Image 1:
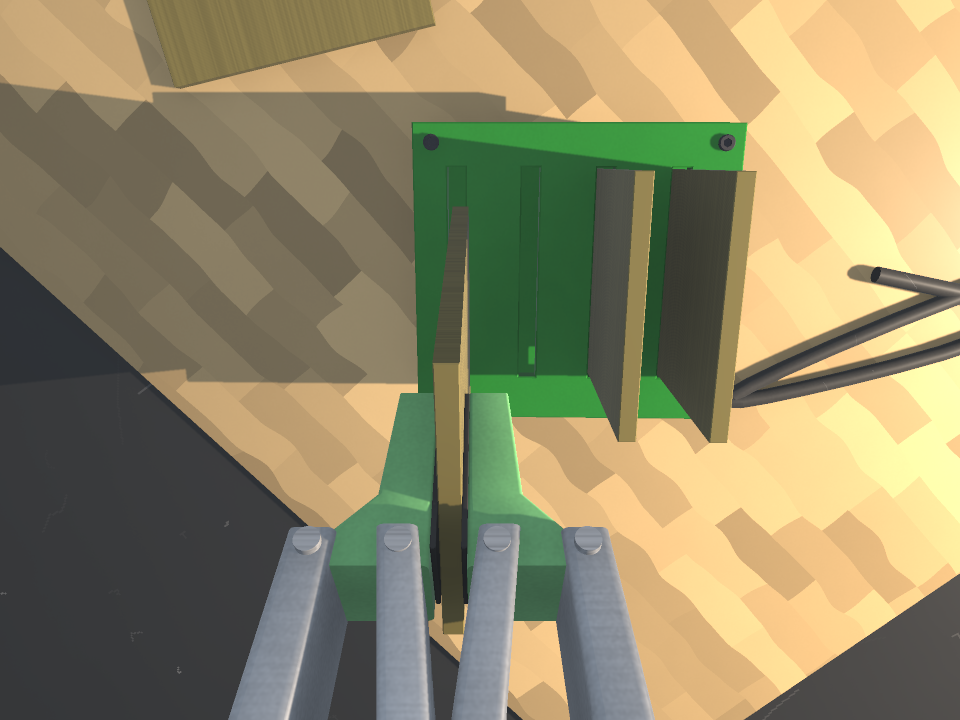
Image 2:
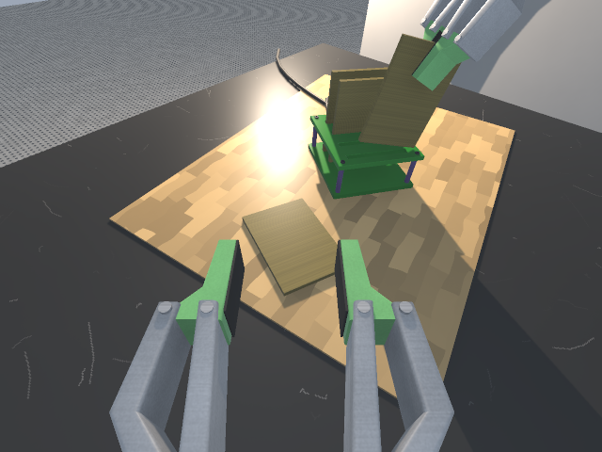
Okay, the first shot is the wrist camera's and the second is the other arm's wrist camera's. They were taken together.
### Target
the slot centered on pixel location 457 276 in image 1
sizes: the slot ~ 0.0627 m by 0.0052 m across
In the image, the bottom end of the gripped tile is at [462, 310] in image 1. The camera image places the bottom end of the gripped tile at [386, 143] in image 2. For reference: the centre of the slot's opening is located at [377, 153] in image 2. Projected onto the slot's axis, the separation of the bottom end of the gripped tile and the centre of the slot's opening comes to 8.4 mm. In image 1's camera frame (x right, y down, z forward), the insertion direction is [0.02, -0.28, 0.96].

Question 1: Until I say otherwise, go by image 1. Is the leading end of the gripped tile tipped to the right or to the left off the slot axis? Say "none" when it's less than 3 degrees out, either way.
none

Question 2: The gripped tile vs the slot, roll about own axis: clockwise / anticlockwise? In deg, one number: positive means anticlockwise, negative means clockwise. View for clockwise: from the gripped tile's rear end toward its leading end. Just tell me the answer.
0

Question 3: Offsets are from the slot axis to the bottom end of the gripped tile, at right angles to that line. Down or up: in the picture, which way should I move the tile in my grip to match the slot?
up

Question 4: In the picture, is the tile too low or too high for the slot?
It's too low in the picture.

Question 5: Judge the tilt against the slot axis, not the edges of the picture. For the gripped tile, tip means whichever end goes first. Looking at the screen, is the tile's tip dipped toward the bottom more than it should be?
No
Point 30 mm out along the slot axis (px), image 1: [450, 294]
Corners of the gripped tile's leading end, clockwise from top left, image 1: [452, 206], [468, 206], [470, 401], [456, 401]
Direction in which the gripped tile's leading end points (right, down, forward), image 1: [0.00, -0.48, 0.88]
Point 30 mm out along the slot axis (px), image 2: [384, 125]
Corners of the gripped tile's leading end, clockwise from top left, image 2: [358, 139], [411, 145], [414, 147], [359, 142]
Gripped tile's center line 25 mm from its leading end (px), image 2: [398, 119]
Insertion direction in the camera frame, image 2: [-0.05, 0.68, 0.73]
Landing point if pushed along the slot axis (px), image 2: [384, 151]
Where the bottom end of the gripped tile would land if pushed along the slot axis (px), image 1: [463, 305]

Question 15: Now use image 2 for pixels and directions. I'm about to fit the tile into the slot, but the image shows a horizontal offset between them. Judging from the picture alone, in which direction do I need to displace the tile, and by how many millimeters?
Left, 6 mm.
